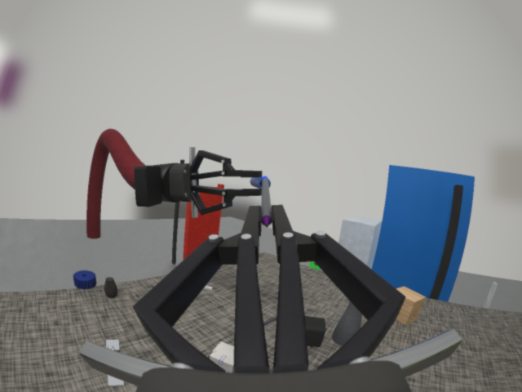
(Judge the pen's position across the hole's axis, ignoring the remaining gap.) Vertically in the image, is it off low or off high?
High
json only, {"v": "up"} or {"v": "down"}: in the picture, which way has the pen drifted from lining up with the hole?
{"v": "up"}
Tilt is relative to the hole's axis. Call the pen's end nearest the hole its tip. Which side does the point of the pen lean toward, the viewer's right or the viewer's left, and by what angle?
The viewer's right, 13°
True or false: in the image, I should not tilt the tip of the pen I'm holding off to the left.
False
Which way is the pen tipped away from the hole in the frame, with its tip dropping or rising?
rising
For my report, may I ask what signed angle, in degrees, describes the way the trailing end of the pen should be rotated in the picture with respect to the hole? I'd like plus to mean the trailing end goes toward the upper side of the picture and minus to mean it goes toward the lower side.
+10°
